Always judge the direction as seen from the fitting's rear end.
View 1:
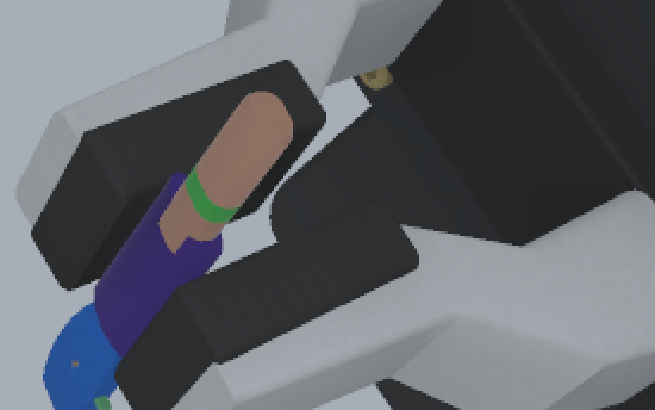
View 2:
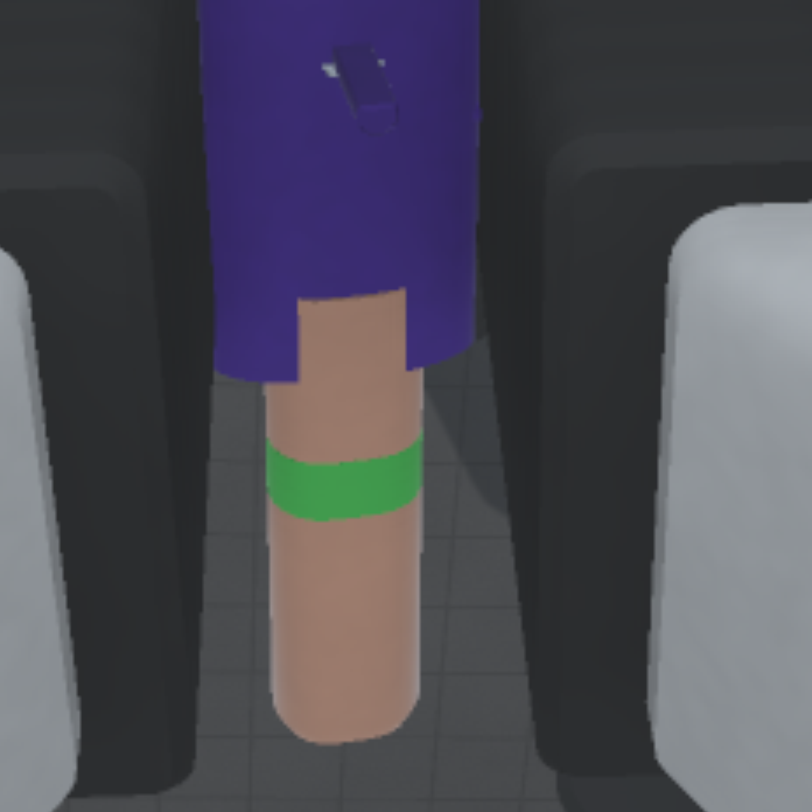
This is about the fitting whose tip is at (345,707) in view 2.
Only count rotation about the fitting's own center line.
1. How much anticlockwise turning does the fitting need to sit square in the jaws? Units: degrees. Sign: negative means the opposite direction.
-10
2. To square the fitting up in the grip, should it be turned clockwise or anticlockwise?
Clockwise
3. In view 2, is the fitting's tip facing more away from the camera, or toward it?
Away
